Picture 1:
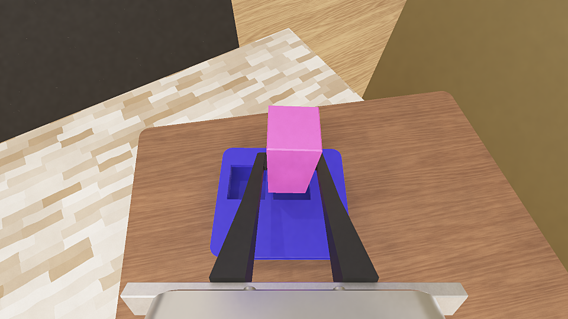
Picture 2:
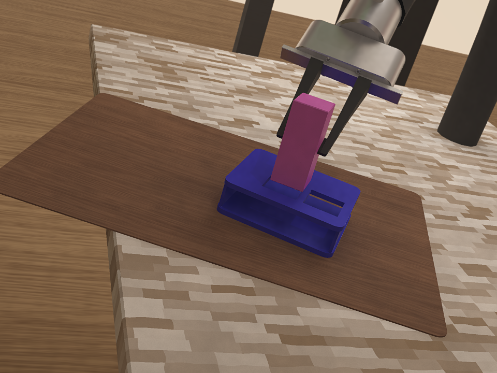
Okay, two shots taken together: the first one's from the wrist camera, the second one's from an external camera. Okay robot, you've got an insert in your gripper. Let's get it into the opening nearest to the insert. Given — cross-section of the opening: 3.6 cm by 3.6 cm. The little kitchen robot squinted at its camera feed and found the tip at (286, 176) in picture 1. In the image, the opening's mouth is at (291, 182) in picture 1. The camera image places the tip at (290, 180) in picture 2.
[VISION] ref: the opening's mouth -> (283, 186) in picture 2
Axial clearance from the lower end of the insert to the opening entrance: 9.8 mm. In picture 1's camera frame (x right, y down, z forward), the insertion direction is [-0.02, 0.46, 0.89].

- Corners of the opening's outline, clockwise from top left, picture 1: (273, 165), (309, 165), (310, 200), (272, 199)
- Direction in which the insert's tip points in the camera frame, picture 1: [-0.05, 0.45, 0.89]
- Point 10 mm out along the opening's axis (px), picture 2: (286, 177)
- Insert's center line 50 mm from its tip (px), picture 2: (304, 134)
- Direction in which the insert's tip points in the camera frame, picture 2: [-0.24, 0.87, 0.42]
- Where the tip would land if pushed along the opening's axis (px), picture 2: (287, 189)
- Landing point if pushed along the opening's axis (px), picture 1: (286, 179)
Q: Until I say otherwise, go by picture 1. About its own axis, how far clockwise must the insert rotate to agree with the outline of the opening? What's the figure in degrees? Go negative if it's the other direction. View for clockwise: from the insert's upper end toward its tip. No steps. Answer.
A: 0
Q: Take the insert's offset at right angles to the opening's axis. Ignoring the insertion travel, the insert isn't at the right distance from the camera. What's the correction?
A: Bring it closer to the camera.
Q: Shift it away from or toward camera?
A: Toward
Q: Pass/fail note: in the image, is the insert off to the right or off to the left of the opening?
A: Off to the left
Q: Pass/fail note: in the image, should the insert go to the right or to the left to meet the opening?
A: To the right
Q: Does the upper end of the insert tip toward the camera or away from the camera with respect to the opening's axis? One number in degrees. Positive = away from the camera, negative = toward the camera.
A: -1
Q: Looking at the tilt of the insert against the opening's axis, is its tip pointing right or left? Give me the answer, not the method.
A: Left
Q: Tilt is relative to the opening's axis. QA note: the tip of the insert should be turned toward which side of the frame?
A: Right
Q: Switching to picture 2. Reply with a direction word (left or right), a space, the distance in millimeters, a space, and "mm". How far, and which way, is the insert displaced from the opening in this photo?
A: right 4.7 mm
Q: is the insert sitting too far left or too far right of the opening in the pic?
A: too far right
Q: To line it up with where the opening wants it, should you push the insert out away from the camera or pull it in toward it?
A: Push out
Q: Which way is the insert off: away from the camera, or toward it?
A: toward
